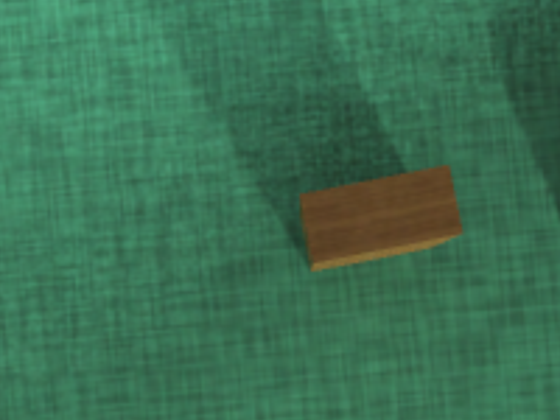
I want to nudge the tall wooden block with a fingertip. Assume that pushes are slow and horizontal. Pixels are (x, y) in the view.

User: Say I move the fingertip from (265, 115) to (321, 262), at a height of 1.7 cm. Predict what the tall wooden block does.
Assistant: It slides, and turns counterclockwise by about 40° (seen from above).
